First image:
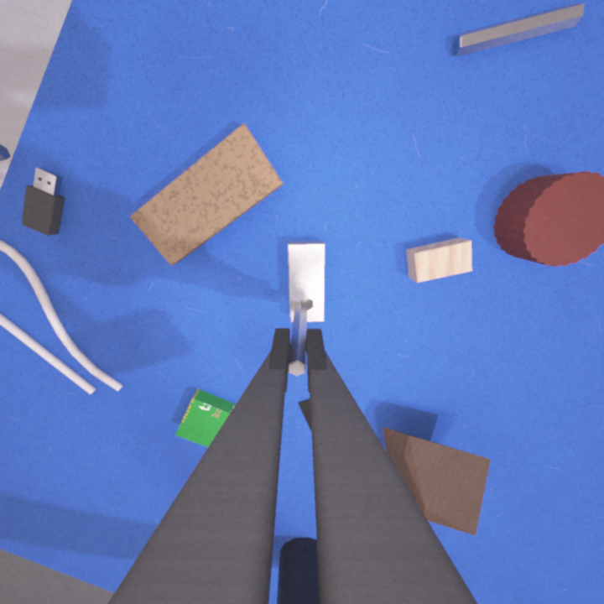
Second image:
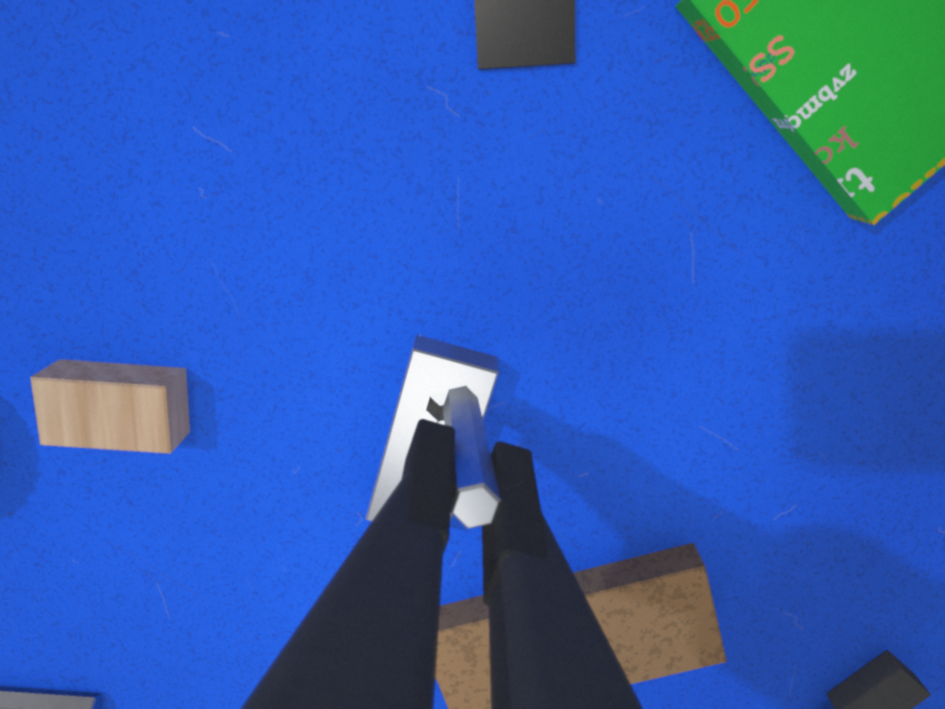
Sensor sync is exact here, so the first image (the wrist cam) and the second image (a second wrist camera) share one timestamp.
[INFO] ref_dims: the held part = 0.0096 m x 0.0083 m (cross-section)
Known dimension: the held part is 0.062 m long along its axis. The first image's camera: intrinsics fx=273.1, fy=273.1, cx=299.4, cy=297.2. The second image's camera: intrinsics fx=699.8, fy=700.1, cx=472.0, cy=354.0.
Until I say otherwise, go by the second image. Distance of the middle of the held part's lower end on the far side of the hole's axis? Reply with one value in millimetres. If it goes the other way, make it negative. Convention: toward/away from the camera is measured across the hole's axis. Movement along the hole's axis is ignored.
-3
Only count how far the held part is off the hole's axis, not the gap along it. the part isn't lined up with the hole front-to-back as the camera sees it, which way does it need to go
back, away from the camera
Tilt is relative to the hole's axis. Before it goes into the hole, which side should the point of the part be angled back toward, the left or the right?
It should be angled back toward the right.
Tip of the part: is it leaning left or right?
Left.
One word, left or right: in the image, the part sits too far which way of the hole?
right
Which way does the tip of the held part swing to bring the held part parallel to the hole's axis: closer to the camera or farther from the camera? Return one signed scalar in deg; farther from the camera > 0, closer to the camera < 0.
-5
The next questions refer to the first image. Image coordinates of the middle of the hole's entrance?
(306, 304)
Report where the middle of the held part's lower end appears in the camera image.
(301, 309)
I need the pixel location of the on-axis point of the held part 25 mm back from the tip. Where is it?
(299, 329)
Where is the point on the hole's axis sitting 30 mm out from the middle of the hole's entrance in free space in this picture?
(308, 322)
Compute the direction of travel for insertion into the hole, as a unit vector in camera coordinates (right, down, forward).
[0.00, -0.33, 0.94]
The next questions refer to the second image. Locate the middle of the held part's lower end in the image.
(460, 400)
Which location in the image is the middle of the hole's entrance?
(442, 406)
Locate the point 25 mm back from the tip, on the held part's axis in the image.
(465, 434)
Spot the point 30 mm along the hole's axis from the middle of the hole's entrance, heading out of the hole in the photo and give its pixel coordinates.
(437, 458)
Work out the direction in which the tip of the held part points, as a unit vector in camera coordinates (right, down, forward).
[-0.06, -0.25, 0.97]
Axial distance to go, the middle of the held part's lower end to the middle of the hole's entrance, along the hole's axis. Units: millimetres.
1 mm
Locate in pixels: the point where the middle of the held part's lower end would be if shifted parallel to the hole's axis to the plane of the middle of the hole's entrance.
(460, 398)
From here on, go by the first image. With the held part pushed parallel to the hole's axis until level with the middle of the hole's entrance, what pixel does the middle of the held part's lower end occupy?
(301, 309)
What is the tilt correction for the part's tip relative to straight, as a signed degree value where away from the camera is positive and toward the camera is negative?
+5°
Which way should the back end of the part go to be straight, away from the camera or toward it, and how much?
Toward the camera, 5 degrees.
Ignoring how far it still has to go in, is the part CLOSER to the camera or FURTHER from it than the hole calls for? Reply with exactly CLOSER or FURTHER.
FURTHER
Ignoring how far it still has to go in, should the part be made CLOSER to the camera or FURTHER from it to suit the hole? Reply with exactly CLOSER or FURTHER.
CLOSER
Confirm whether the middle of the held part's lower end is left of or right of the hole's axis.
left
